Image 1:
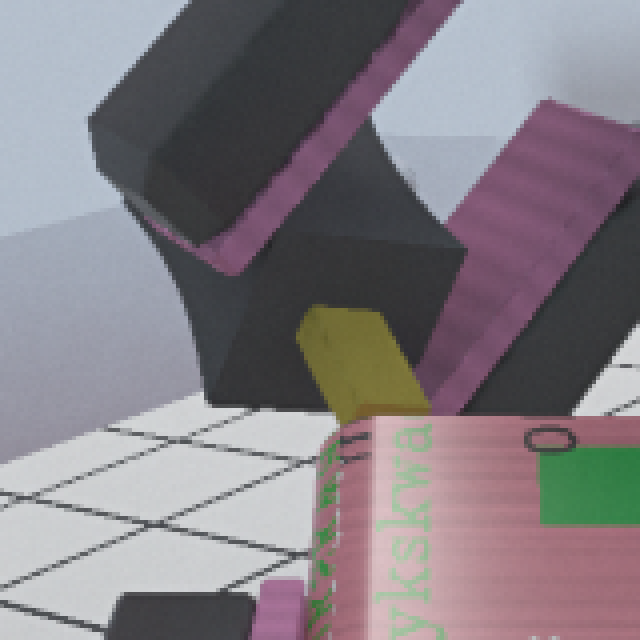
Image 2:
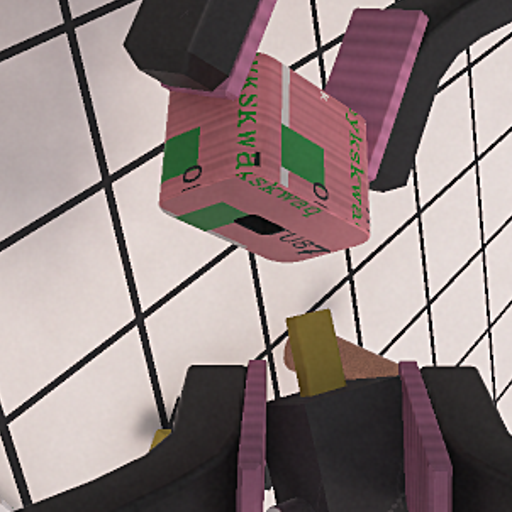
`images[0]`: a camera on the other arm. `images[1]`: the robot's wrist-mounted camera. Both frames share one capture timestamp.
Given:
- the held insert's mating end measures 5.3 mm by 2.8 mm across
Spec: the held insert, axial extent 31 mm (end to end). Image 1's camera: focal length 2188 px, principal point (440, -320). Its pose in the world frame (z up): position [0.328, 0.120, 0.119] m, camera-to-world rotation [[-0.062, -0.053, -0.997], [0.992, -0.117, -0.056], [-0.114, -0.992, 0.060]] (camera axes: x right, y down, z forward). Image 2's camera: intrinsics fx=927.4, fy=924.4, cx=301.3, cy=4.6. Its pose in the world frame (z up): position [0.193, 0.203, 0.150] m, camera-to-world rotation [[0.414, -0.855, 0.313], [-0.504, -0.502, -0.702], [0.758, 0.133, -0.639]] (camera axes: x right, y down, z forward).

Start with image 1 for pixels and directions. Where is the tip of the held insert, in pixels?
(388, 423)
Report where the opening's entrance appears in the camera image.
(551, 535)
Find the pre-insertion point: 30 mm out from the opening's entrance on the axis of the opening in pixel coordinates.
(531, 192)
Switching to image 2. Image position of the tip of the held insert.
(307, 313)
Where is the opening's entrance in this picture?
(258, 225)
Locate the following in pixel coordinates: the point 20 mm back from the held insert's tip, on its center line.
(344, 491)
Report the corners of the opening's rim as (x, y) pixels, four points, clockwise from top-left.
(232, 220), (253, 214), (284, 229), (263, 235)
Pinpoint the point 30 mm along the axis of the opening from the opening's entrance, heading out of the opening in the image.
(250, 505)
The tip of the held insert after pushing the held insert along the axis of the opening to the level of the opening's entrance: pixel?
(307, 247)
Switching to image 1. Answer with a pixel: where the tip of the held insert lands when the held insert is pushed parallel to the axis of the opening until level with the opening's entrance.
(385, 532)
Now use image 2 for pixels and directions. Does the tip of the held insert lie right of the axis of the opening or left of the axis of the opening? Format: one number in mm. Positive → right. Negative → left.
6.0
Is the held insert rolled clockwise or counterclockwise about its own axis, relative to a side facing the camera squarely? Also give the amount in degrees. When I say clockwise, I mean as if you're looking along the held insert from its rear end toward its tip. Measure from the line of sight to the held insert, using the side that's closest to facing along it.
Clockwise, 31 degrees
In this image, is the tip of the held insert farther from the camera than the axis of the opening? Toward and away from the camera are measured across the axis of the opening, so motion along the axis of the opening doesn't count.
Yes
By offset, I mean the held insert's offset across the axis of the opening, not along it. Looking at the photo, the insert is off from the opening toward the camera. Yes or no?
No
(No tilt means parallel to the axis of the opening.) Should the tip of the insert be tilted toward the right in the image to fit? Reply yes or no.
yes
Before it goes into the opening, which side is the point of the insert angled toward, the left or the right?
It's angled toward the left.
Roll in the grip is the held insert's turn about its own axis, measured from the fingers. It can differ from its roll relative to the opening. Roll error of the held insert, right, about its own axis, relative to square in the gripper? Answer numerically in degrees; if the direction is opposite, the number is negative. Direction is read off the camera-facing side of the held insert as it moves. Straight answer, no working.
30
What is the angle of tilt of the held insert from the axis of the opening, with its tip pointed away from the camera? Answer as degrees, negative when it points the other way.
-18
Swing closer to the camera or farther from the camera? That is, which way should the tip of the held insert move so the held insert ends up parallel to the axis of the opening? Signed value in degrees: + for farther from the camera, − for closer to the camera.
18
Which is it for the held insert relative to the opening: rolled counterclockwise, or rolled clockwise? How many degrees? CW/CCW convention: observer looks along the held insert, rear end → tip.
Counterclockwise, 23 degrees
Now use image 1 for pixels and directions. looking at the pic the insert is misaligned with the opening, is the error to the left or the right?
to the left
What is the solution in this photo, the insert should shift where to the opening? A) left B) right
B
